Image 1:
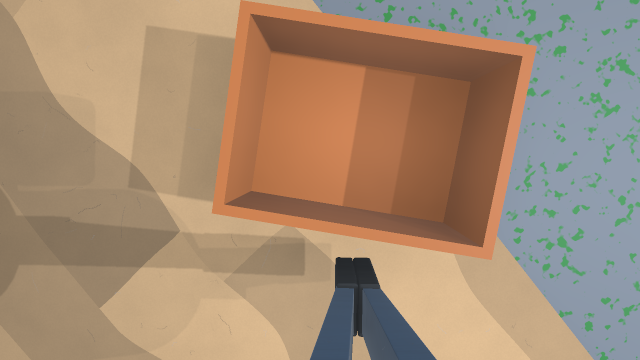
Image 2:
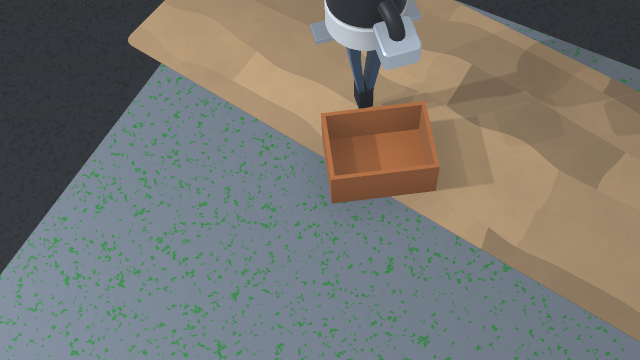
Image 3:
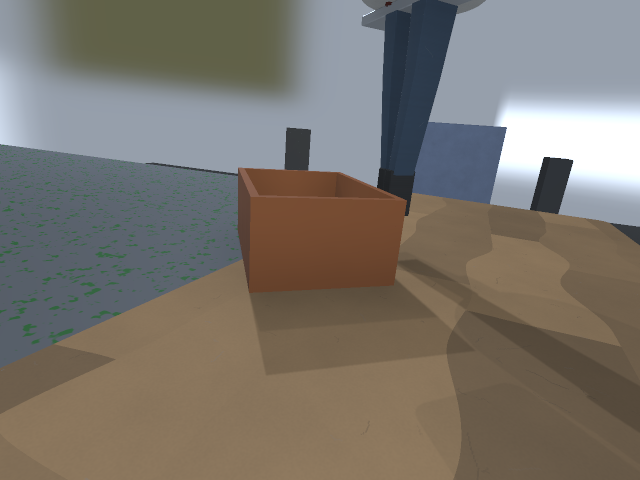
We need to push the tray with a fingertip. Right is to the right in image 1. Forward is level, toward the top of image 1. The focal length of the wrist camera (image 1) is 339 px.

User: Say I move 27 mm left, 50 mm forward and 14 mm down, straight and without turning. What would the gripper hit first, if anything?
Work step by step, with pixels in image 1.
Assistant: Path of the gripper's tip: [352, 278] to [292, 161]
Height above the table: 25 mm to 11 mm
After 18 mm, a finger hits the tray at [351, 235].
Answer: The tray
